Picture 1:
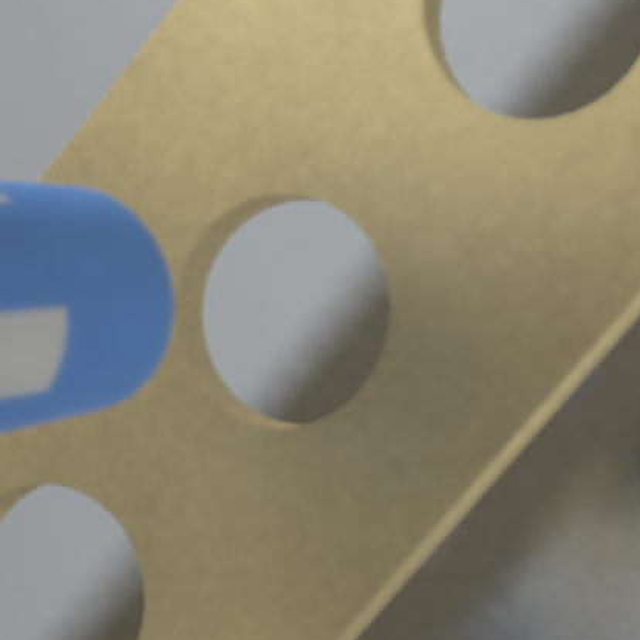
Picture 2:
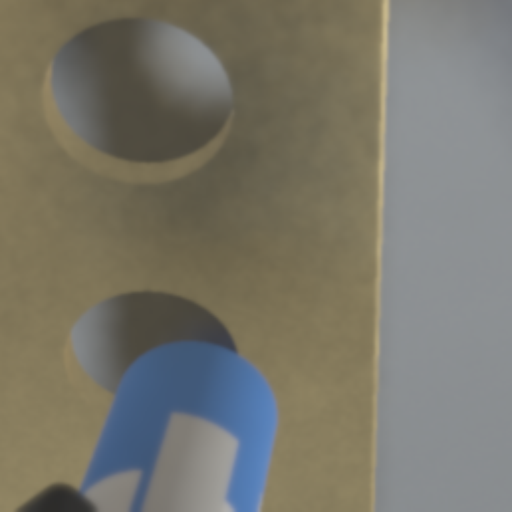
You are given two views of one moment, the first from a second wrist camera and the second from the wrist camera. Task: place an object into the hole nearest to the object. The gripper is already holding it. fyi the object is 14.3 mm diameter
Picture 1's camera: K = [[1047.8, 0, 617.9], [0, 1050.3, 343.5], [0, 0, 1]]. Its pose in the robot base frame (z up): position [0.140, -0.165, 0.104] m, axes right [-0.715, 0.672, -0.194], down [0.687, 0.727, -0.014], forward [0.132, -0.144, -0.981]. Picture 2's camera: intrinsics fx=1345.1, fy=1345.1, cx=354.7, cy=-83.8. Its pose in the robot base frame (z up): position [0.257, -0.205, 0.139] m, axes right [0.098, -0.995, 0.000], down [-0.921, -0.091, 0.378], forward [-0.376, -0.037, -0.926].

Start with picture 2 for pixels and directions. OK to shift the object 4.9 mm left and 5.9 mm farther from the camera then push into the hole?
No. Tilt the object's back end 5° right and 4° farther from the camera, pivoting on its leading end. Then make that move, and guide it straight in.
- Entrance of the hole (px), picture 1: (280, 310)
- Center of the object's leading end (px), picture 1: (76, 299)
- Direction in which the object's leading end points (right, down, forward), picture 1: [0.19, -0.10, 0.98]
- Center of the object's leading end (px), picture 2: (197, 407)
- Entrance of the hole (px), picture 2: (151, 362)
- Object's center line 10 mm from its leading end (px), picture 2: (174, 487)
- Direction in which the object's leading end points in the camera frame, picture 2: [0.08, -0.30, 0.95]
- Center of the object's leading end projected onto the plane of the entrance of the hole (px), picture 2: (210, 321)
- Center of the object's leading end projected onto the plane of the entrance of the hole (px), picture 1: (185, 308)
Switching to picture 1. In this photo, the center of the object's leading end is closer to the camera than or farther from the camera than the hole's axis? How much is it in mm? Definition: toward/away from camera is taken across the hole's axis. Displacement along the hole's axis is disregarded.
7.7 mm farther
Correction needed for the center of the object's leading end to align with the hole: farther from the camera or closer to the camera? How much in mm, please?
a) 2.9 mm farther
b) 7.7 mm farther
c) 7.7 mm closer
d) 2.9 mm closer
c
